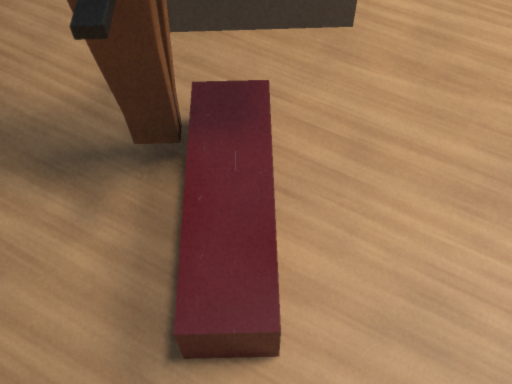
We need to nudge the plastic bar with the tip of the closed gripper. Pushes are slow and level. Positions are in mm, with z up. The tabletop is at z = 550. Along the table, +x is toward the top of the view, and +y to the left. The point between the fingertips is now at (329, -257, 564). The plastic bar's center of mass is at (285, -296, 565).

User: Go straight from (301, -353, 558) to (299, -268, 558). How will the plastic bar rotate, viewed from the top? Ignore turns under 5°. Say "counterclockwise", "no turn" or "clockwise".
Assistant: counterclockwise
